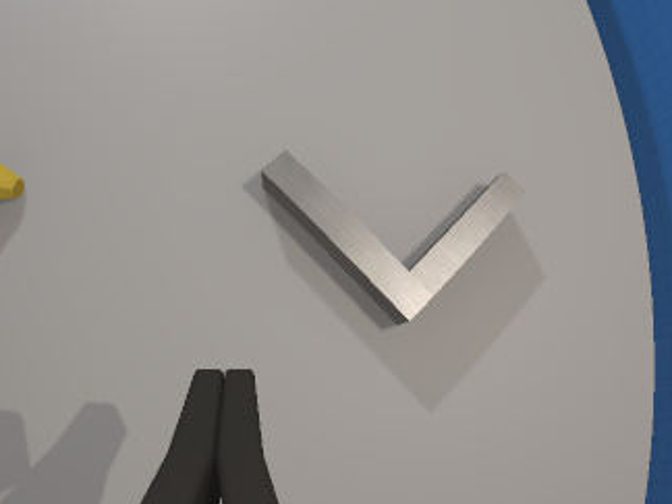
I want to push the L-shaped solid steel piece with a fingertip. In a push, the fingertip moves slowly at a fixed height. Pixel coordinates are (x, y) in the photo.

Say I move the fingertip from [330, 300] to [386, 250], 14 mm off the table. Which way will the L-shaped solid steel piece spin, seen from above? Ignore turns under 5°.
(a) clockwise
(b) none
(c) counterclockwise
b
